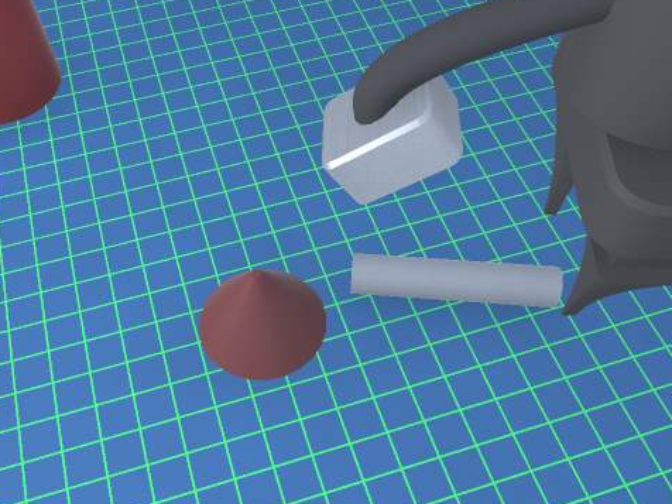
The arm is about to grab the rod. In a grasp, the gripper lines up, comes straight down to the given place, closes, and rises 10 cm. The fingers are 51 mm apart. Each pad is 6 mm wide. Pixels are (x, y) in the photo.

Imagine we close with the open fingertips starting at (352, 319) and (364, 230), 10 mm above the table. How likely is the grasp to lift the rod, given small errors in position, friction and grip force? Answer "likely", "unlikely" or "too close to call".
likely
